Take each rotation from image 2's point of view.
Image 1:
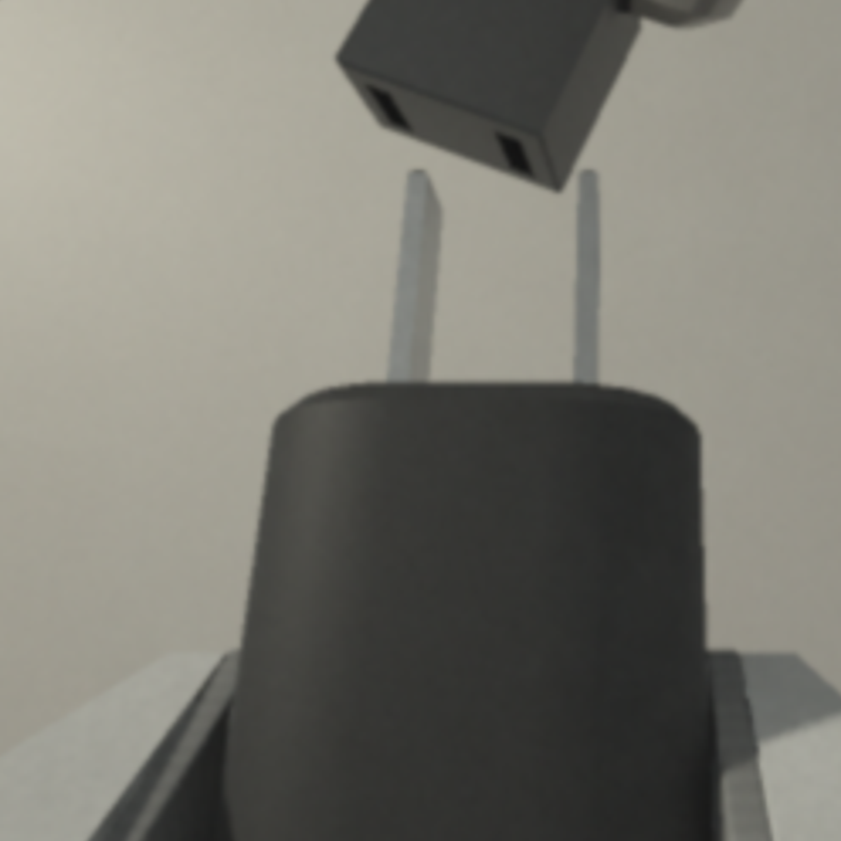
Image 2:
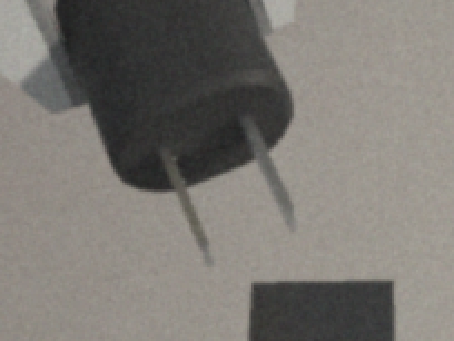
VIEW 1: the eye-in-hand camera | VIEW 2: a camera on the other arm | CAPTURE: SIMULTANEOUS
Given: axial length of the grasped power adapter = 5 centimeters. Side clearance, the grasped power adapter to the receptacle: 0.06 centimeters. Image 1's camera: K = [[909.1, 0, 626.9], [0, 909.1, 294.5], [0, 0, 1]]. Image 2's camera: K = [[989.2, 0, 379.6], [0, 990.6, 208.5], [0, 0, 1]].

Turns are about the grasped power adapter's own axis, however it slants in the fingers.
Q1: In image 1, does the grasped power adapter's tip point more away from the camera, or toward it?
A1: Away

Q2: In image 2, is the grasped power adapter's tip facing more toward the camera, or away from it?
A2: Toward
